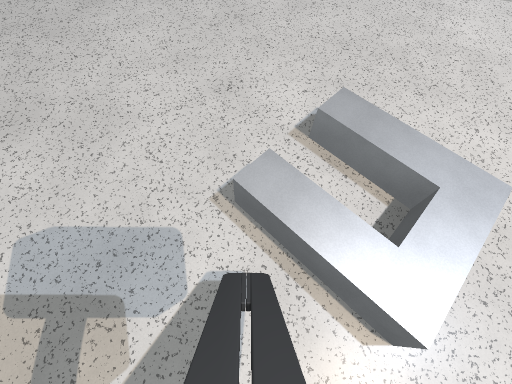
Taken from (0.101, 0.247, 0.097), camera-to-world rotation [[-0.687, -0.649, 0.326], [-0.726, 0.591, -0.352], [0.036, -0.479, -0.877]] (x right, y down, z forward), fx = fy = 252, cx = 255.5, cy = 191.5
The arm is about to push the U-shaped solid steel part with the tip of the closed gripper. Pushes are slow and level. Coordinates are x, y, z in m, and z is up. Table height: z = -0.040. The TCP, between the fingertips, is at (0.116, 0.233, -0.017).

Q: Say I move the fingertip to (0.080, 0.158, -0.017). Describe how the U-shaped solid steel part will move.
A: It slides, and turns counterclockwise by about 25° (seen from above).

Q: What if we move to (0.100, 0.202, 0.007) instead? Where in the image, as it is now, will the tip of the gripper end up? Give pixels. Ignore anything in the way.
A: (335, 238)
